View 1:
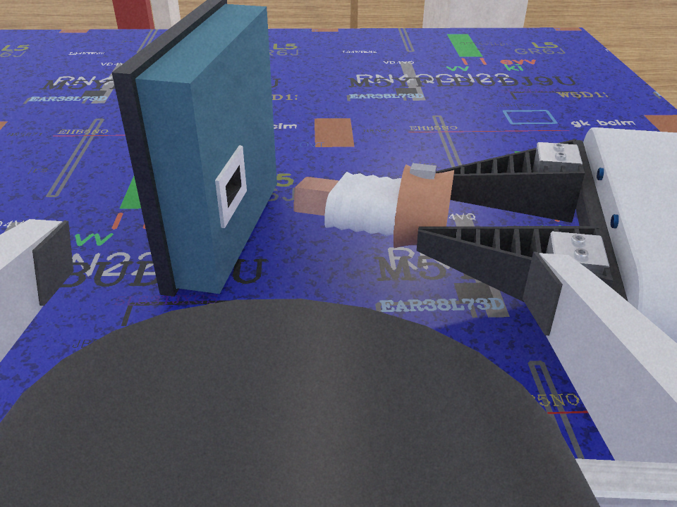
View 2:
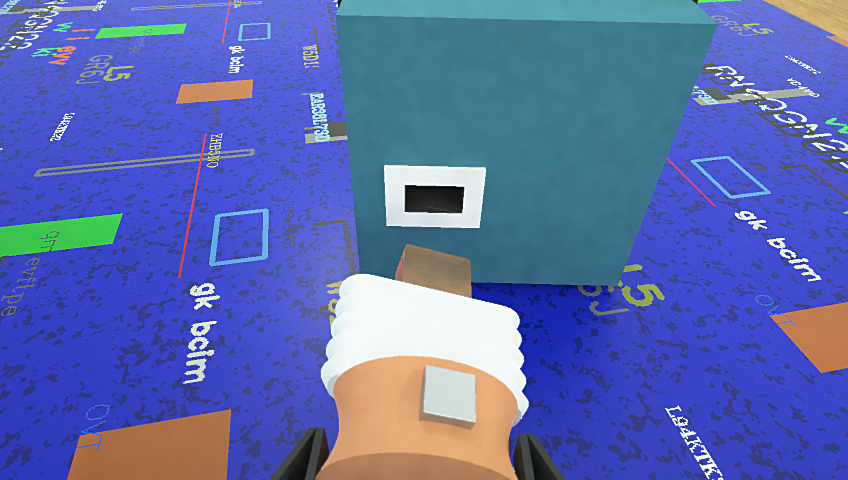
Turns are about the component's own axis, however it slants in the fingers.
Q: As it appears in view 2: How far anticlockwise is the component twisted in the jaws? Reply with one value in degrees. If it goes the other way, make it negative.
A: -15

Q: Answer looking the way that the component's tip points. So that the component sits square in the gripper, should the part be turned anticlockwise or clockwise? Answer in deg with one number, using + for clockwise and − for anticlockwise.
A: -15

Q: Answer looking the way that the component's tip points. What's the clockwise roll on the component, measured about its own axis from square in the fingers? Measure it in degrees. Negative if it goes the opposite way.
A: +15

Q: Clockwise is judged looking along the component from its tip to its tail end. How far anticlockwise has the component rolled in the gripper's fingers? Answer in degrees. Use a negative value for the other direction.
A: +15
